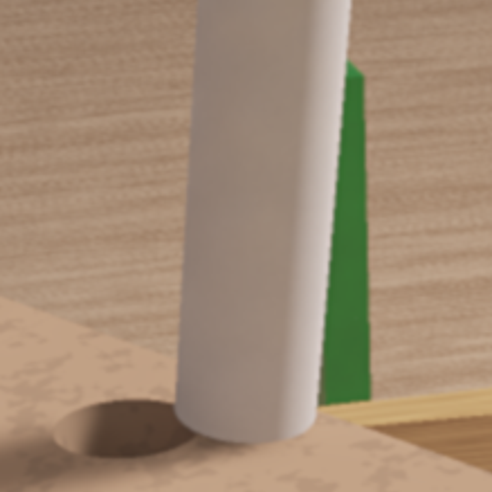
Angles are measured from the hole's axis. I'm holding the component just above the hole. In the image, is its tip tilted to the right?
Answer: No

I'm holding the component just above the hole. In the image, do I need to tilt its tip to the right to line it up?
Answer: Yes

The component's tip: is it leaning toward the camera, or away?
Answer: away

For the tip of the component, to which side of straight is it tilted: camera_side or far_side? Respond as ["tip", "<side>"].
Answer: ["tip", "far_side"]

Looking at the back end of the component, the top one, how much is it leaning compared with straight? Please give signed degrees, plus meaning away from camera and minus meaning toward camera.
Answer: -4.0°

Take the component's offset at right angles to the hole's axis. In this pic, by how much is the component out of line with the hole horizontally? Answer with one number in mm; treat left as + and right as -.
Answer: -11.6 mm

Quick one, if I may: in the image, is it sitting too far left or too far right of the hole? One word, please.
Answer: right
